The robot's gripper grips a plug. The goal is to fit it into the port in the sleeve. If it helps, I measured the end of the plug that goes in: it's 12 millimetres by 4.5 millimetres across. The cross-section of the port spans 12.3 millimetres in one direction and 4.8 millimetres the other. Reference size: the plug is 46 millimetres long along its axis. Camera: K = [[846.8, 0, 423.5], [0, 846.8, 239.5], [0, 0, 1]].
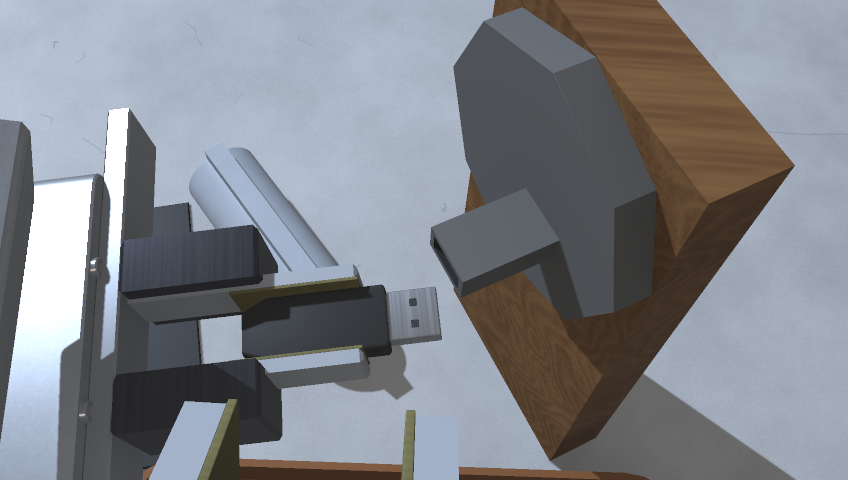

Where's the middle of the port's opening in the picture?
[445, 262]
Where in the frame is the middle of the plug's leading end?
[438, 313]
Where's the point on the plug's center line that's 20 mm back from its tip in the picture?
[354, 323]
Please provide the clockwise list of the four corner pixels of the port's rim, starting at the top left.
[434, 236], [458, 279], [457, 288], [433, 246]
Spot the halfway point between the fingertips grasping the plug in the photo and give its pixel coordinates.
[363, 321]
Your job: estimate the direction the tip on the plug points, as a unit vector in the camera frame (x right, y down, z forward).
[0.99, -0.12, -0.02]
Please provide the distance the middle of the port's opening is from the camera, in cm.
19.5 cm
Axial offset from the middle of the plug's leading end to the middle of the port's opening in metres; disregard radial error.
0.0049 m
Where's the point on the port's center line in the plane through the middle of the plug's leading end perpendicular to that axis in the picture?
[426, 270]
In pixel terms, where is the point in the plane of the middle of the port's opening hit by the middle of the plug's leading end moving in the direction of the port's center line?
[457, 305]
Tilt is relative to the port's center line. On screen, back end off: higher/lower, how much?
Higher, 17°
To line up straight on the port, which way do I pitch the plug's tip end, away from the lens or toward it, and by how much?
Away from the lens, 14°
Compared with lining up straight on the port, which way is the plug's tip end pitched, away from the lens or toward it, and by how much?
Toward the lens, 14°
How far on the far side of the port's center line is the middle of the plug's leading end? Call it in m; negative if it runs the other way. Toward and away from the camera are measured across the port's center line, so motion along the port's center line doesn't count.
+0.0059
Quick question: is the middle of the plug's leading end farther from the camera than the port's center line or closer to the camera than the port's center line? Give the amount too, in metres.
0.0059 m farther
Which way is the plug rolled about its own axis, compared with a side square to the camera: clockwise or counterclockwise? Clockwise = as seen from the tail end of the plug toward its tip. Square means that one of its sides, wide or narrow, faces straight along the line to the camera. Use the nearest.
counterclockwise
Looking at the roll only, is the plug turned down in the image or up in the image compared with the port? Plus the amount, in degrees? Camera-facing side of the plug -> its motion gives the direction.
2° down
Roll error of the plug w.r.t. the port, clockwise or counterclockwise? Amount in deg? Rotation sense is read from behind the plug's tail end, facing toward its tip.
2° clockwise
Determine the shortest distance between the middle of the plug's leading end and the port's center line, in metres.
0.0117
